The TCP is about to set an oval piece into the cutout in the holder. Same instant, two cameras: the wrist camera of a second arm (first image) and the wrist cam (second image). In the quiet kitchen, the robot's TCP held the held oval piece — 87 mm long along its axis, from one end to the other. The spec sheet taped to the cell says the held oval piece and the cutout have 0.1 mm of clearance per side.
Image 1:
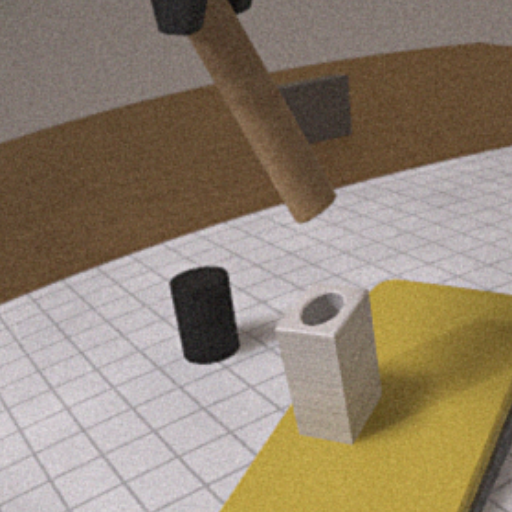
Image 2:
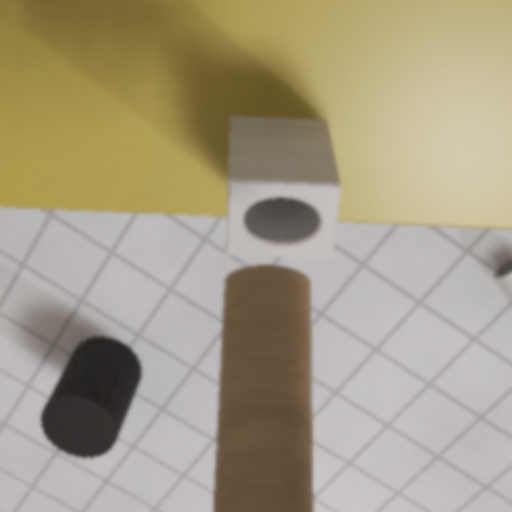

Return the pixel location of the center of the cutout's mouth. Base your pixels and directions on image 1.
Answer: [322, 307]
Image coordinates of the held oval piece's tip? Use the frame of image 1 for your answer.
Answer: [317, 209]
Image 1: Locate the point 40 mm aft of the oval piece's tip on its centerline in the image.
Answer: [224, 46]
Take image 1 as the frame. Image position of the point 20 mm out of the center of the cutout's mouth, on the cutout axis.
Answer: [309, 229]
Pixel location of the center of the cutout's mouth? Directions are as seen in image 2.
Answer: [281, 221]
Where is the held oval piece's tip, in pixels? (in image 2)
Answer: [267, 280]
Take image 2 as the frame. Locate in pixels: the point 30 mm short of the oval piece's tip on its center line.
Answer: [264, 450]
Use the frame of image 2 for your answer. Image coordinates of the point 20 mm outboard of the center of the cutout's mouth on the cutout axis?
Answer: [285, 276]
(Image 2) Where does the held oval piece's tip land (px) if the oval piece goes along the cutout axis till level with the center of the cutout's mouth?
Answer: [264, 215]
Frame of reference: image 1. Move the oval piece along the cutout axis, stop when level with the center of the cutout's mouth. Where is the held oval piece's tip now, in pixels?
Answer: [332, 300]
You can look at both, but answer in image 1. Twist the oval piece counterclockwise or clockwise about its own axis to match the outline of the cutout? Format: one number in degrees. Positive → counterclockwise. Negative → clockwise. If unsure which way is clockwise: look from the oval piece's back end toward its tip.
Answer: -2
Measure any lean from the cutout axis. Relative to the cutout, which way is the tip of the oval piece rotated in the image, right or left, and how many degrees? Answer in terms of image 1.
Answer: Right, 19 degrees
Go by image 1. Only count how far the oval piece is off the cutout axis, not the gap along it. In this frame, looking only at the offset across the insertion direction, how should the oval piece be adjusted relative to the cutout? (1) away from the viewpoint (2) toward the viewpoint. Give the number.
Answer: 2
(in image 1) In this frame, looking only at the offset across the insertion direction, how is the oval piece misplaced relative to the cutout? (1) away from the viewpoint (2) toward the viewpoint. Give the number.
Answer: 1
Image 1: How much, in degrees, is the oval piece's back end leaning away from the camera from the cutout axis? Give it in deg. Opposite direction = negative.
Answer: +12
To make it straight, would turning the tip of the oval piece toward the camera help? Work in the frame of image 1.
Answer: No
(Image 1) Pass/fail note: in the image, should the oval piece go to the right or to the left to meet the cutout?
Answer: To the left
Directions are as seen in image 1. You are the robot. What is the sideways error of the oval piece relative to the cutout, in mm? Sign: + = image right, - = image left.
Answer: +2.4 mm
